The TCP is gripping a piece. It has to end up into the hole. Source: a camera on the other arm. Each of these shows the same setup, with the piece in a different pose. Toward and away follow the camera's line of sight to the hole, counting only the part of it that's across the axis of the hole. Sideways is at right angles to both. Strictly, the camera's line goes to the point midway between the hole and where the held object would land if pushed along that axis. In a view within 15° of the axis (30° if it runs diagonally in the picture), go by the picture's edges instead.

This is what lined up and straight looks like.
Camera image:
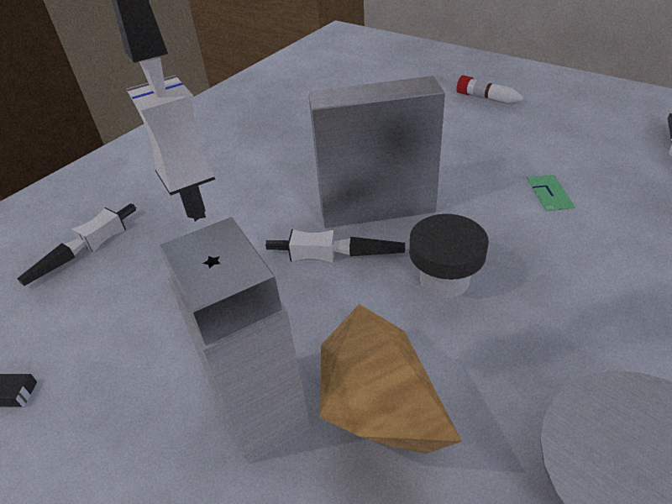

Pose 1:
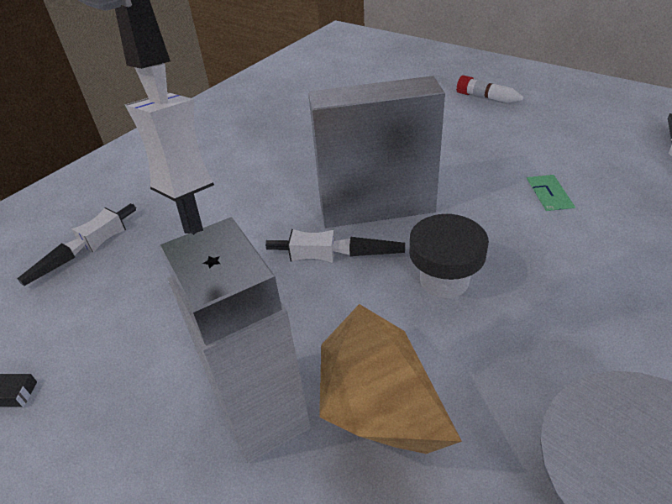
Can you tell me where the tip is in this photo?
(194, 230)
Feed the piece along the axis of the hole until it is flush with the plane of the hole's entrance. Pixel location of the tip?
(205, 263)
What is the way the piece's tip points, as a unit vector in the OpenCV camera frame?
[0.09, 0.84, 0.53]

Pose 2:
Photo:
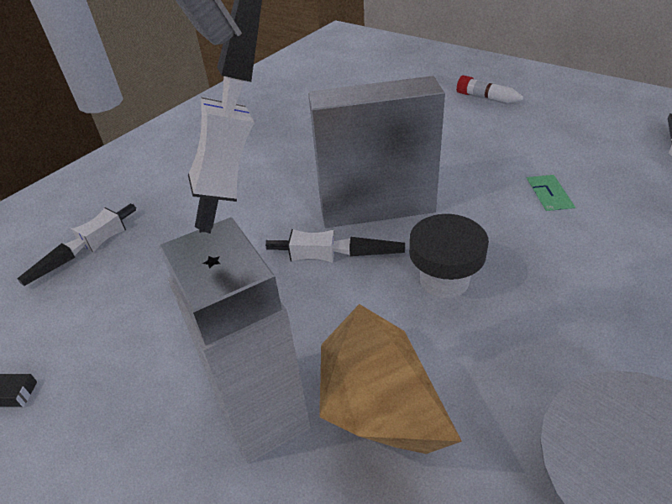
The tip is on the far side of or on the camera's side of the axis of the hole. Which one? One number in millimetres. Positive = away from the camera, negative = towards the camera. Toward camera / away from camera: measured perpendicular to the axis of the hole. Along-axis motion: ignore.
+4
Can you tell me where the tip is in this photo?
(203, 229)
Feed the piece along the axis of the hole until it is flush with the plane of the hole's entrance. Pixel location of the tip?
(211, 253)
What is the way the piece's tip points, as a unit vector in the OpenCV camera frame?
[-0.29, 0.83, 0.47]

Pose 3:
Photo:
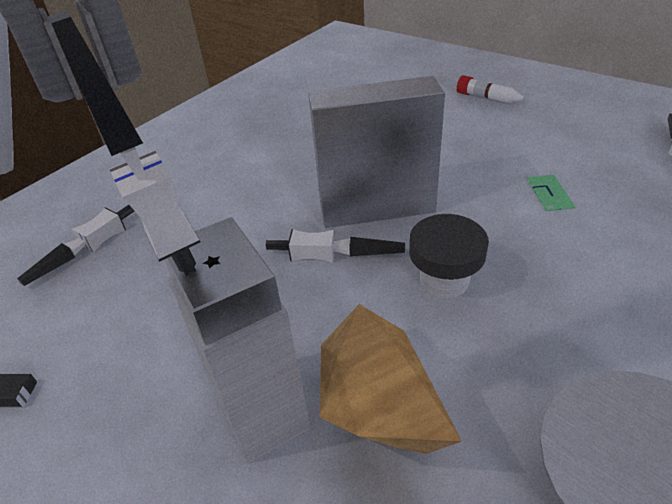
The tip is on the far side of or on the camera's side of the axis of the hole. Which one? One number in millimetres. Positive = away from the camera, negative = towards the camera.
-1
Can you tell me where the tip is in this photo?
(189, 269)
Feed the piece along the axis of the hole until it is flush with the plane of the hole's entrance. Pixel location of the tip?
(189, 270)
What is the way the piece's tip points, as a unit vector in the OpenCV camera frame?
[0.12, 0.66, 0.74]

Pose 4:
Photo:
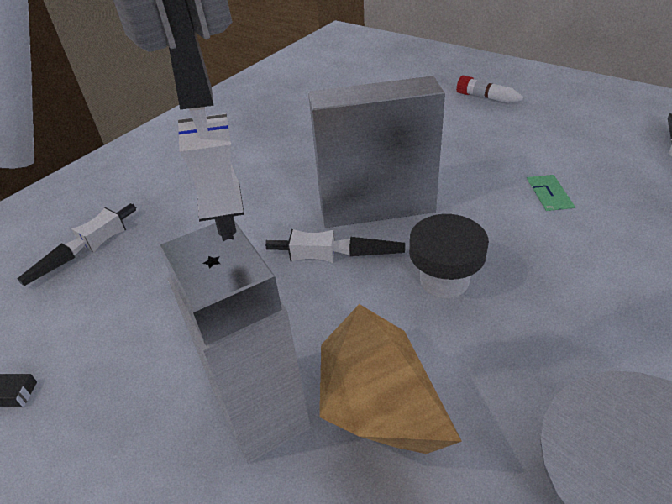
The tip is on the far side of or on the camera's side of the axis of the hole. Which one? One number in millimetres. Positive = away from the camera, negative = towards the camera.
+1
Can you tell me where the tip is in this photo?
(227, 235)
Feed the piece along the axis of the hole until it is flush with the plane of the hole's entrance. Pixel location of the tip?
(232, 253)
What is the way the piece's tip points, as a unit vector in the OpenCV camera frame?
[0.00, 0.66, 0.75]

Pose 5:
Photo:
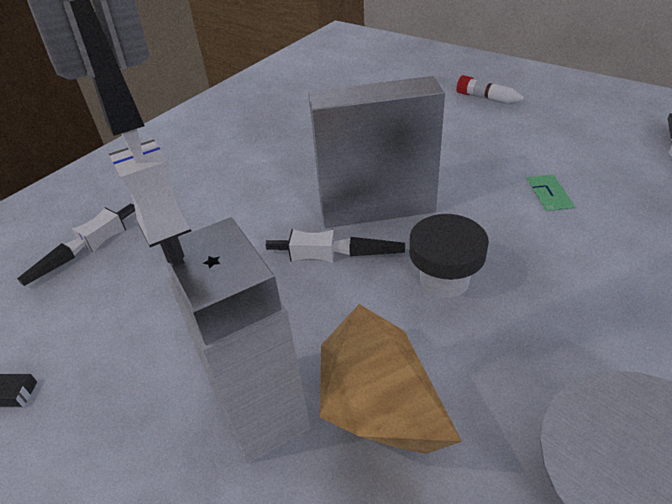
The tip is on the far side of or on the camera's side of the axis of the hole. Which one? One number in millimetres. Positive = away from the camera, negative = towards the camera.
+5
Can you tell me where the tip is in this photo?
(177, 261)
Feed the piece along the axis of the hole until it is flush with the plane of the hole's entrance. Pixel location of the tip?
(177, 263)
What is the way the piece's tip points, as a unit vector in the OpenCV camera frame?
[0.06, 0.73, 0.68]

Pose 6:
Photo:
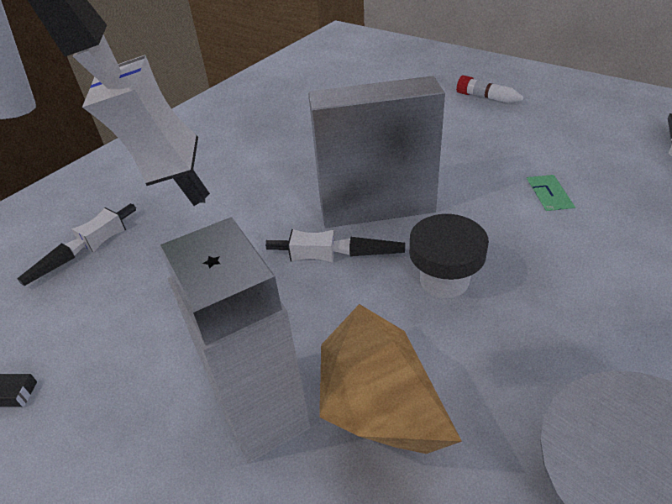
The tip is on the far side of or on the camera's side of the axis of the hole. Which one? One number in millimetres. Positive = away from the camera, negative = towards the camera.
-6
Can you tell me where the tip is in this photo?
(200, 198)
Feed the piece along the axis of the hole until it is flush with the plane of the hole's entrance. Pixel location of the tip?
(222, 271)
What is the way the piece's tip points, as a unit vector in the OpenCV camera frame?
[0.29, 0.59, 0.75]

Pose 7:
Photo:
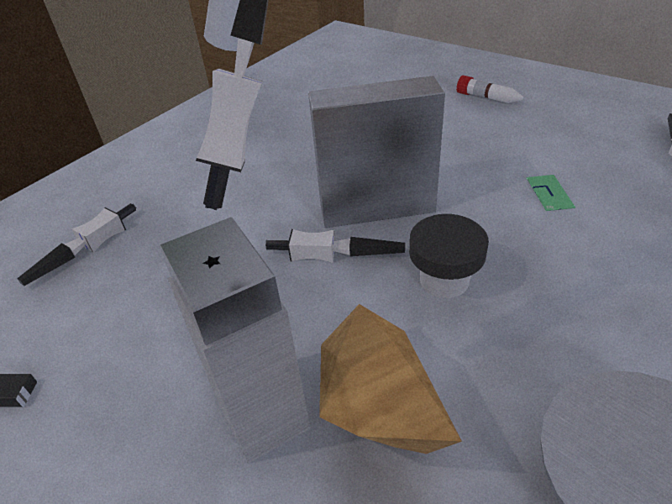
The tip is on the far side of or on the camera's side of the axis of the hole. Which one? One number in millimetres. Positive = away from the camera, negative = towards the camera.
+3
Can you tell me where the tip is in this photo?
(211, 207)
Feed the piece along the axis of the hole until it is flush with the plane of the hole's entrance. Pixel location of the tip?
(224, 251)
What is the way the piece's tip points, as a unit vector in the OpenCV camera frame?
[-0.28, 0.90, 0.34]
